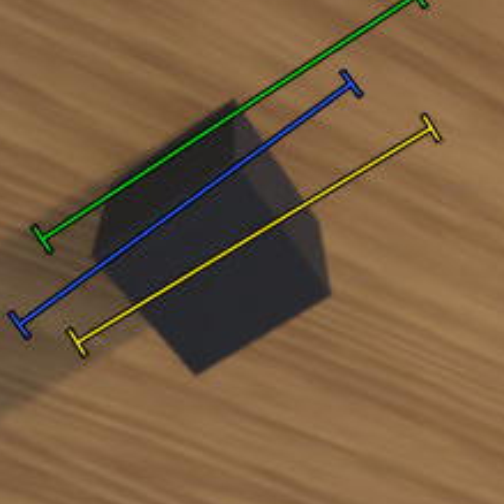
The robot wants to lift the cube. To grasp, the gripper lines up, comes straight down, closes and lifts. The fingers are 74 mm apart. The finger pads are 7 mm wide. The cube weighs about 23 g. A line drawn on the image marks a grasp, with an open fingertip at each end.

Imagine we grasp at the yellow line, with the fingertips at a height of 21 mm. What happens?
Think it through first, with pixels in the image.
Open fingertips: (77, 342) and (431, 128)
Way in: clear.
The fingers overlap it by 8 mm from their tips.
Width at the pads: 29 mm
Once gripped, the pads press on it head-on.
Weight: about 23 g
Center of mass: (214, 238), 1 mm horizontally from the middle of where it's gripped
The pads can hold that.
Answer: It's held firmly, and lifts cleanly.
